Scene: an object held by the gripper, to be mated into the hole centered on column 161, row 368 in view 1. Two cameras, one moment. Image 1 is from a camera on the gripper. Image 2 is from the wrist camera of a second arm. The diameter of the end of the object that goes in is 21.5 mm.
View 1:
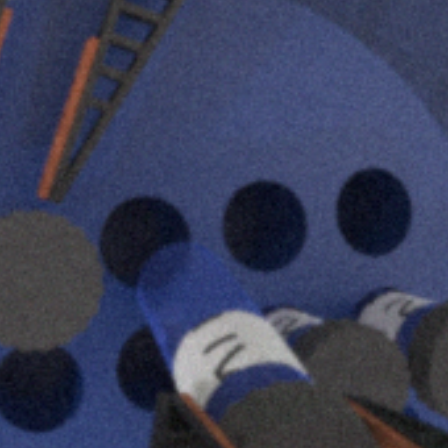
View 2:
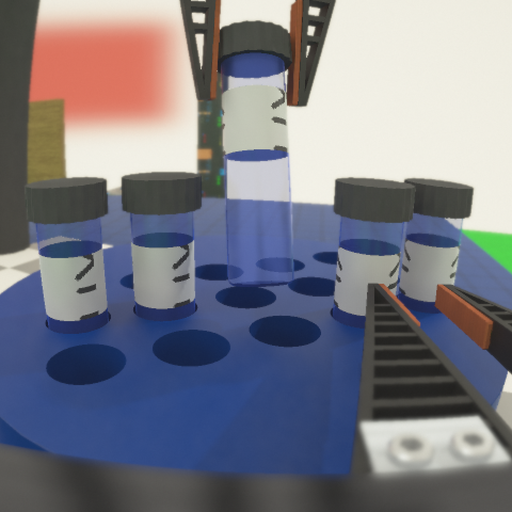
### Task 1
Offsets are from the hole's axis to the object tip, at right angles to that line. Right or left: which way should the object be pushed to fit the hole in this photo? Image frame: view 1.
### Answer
It should be pushed to the left.
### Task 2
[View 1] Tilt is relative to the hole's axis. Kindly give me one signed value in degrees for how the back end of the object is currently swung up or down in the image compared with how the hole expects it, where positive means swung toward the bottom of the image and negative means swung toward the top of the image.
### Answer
+15°
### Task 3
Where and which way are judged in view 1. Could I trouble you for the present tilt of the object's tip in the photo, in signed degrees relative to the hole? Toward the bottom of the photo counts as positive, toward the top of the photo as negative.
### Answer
-15°
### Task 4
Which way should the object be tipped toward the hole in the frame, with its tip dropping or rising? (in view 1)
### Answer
dropping
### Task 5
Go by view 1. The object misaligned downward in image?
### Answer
No
